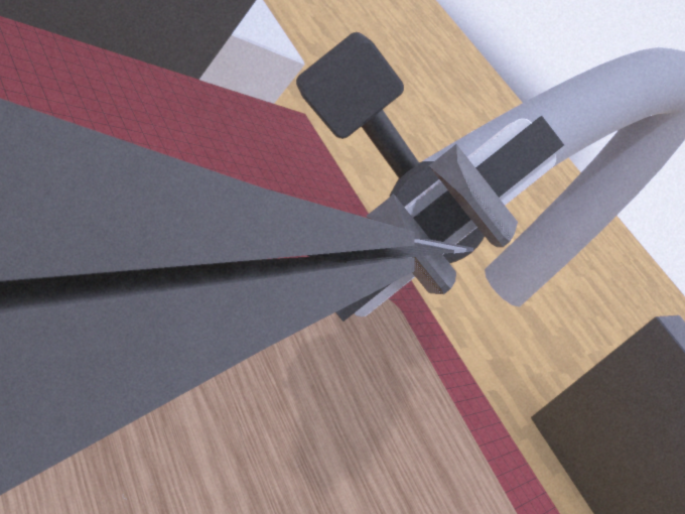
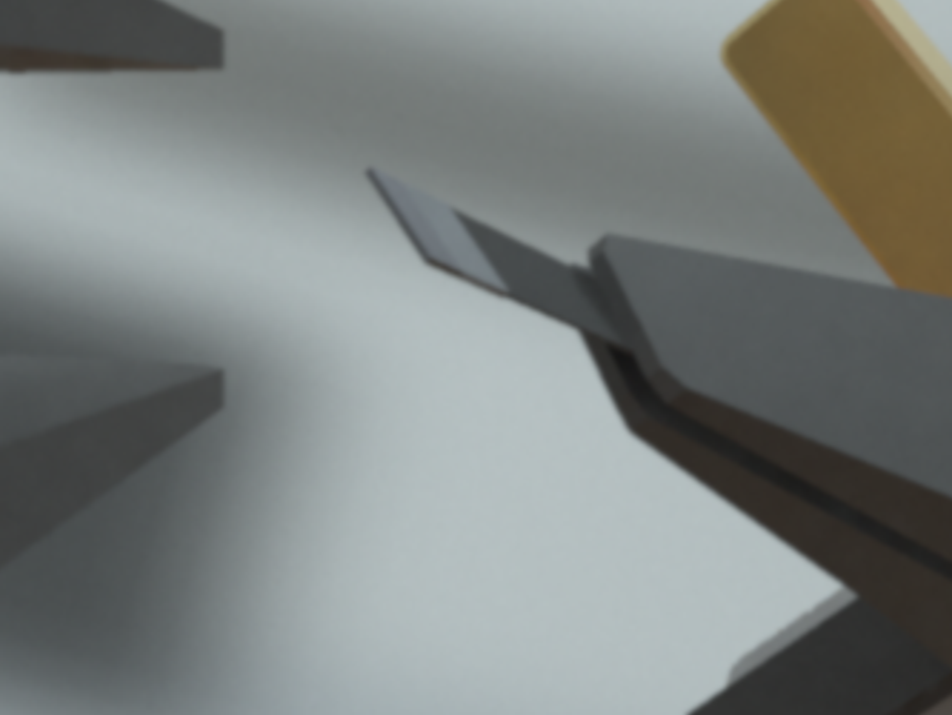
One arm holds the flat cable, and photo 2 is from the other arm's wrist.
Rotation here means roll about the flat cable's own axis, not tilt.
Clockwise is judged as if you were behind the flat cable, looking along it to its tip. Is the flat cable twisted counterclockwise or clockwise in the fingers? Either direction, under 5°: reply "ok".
clockwise
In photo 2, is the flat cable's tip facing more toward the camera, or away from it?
toward
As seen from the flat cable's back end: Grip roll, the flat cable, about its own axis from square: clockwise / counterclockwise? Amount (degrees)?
clockwise, 9°
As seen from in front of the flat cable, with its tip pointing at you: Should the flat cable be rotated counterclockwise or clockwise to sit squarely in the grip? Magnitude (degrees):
clockwise, 9°
